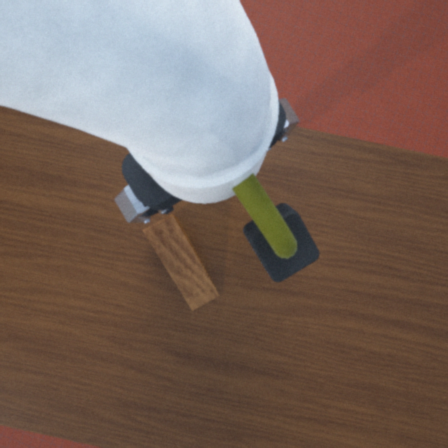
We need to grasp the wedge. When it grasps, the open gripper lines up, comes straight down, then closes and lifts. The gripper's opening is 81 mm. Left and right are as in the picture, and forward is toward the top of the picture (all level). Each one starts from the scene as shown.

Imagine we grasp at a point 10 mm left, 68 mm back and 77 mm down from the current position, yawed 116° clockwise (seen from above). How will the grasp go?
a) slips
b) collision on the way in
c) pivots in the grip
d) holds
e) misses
a

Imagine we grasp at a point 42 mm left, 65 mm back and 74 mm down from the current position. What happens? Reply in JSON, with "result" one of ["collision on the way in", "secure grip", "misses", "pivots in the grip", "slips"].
{"result": "secure grip"}

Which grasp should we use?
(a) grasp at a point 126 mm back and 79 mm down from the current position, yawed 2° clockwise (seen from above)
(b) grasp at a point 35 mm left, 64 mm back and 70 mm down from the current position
(b)

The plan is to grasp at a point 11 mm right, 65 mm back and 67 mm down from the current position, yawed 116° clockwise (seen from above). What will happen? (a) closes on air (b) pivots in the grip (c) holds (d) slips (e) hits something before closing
a

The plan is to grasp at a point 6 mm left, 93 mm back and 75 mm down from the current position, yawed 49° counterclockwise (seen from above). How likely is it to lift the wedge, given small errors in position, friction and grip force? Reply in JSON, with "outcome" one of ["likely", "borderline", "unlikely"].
{"outcome": "unlikely"}

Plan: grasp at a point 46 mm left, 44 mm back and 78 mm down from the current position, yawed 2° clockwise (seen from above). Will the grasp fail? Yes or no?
No

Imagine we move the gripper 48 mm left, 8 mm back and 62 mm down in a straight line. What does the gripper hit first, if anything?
Nothing

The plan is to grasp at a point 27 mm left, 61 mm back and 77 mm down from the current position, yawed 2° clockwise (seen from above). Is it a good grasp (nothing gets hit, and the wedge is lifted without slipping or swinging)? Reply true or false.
true

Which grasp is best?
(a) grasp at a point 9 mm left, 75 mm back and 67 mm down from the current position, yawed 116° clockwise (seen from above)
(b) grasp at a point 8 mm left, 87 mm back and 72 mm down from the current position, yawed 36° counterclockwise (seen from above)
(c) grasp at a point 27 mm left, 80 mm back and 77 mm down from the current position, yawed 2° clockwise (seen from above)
(c)

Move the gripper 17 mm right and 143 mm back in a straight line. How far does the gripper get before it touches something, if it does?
All the way

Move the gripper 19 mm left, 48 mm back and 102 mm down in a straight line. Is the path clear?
No.

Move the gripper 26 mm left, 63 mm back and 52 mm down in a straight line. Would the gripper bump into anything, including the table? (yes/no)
no
